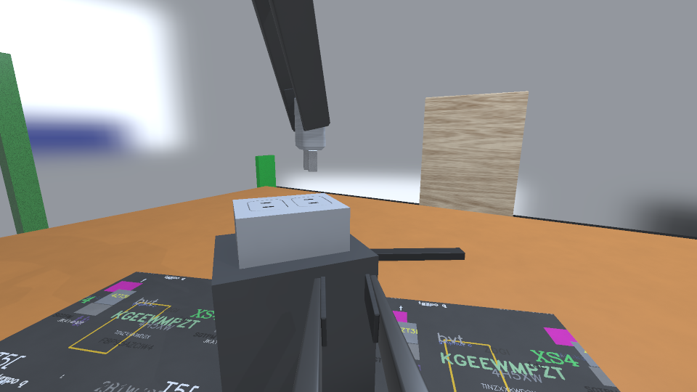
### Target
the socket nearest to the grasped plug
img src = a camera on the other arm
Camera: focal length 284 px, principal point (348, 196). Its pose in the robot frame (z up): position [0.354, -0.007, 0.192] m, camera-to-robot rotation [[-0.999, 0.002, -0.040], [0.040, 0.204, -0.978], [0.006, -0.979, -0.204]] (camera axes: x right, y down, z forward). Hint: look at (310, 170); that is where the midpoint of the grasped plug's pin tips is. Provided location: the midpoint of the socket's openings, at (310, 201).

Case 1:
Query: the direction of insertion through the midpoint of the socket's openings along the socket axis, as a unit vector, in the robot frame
[0.00, 0.00, -1.00]
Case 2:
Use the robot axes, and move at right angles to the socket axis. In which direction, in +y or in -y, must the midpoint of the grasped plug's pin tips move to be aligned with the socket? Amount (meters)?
Can't tell exactly from this view: somewhere between 0.011 m -y and 0.003 m +y. A closer look or another angle would help.
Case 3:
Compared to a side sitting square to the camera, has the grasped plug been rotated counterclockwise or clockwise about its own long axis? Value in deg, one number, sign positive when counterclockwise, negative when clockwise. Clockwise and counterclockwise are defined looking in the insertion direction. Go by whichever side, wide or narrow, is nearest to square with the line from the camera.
16
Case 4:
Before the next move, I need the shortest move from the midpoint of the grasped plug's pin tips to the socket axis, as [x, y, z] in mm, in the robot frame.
[0.0, 0.0, 0.0]
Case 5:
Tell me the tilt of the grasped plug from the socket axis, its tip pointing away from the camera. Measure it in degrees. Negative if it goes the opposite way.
0
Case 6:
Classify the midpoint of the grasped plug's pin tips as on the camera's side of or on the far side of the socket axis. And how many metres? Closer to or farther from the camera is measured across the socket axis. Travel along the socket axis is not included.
Unclear from this view: somewhere between 0.003 m to the camera's side and 0.012 m to the far side. A closer look or another angle would help.
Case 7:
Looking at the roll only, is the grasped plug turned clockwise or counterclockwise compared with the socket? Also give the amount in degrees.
0 degrees
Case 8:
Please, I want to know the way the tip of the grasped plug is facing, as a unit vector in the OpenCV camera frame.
[-0.01, 0.98, 0.20]
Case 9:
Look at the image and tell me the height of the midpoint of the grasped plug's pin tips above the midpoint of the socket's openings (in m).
0.023 m
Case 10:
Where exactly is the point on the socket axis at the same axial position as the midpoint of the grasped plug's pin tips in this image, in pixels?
(310, 170)
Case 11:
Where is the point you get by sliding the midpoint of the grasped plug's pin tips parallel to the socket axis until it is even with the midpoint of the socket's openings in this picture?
(311, 201)
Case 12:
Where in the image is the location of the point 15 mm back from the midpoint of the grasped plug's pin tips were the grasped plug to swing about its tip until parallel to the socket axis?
(309, 150)
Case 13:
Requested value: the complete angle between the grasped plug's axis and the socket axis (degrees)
0 degrees
